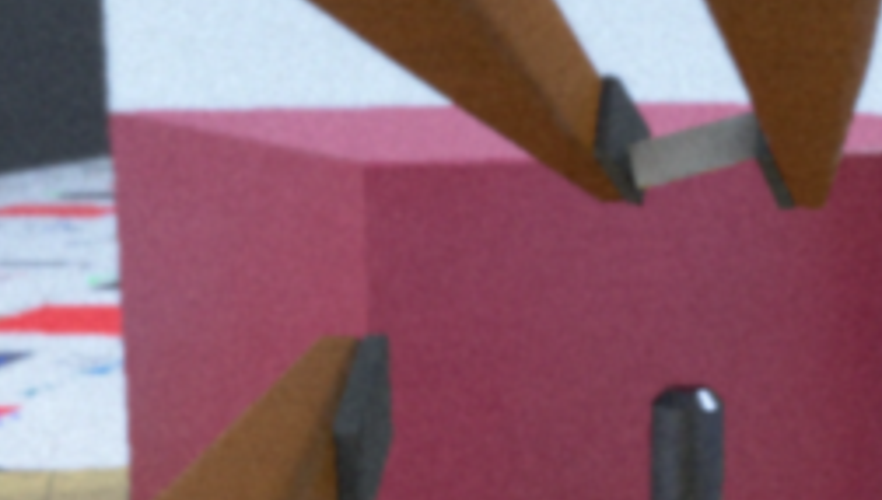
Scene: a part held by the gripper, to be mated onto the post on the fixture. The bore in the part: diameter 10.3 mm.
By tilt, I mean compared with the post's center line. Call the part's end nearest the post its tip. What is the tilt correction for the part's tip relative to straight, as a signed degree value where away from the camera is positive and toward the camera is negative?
+3°

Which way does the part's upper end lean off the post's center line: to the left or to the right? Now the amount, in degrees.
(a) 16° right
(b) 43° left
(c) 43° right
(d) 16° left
d

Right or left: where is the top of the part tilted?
left

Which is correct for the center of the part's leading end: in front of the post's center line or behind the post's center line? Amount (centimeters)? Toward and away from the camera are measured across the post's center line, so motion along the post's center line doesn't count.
Unclear from this view: probably between 0.90 cm in front and 0.10 cm behind. A closer look or another angle would help.

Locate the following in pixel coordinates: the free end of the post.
(687, 388)

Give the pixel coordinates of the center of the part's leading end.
(708, 169)

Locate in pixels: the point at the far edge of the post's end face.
(687, 384)

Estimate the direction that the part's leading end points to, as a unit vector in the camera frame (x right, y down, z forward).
[0.26, 0.95, 0.14]

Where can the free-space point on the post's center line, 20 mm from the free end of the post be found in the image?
(689, 228)

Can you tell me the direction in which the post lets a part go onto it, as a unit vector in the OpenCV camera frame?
[0.00, 0.98, 0.21]

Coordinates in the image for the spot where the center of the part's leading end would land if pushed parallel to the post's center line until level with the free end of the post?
(704, 389)

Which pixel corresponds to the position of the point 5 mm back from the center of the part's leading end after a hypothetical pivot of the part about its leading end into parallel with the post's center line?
(708, 128)
